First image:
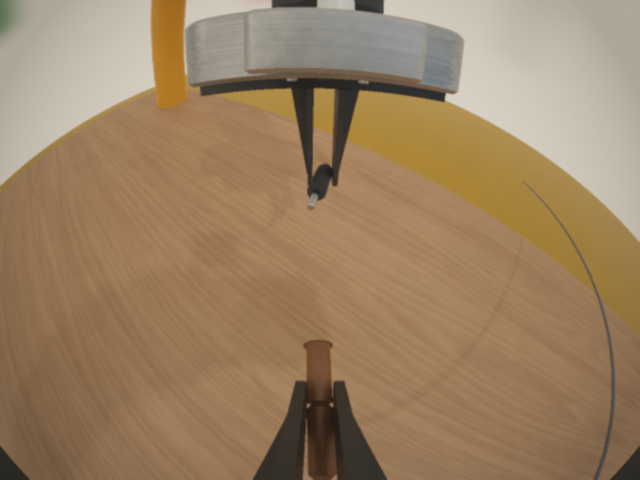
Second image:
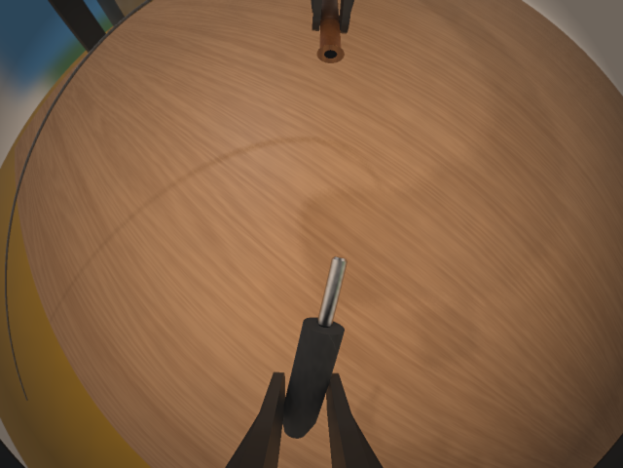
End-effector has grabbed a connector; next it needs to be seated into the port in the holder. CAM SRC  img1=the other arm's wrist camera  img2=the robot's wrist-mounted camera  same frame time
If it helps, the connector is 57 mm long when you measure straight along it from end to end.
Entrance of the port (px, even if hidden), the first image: [318, 345]
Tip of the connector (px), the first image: [310, 207]
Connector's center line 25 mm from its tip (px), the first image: [318, 186]
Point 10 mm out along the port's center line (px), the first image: [317, 319]
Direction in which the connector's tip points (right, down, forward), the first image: [-0.15, 0.58, -0.80]
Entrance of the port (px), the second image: [330, 54]
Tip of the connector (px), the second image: [340, 257]
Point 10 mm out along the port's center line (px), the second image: [330, 73]
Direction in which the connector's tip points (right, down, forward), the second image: [0.21, -0.98, -0.02]
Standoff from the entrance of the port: 69.0 mm
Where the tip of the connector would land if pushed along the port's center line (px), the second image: [337, 47]
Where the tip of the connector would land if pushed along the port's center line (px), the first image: [311, 341]
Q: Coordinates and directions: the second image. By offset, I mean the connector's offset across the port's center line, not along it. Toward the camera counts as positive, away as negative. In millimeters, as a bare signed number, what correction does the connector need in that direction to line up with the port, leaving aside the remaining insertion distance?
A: -3.6
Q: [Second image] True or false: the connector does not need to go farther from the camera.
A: False
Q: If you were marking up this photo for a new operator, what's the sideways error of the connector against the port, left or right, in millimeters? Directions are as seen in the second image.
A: Right, 2.5 mm
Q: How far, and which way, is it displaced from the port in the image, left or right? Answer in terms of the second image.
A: 2.5 mm right
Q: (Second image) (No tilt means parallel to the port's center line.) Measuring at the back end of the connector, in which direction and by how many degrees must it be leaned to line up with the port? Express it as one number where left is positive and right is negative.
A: -11.3°
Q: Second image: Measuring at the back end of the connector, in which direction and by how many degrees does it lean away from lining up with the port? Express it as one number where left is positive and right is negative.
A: +11.3°
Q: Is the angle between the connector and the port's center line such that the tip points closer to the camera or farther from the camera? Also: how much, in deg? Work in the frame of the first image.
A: 7.3° closer
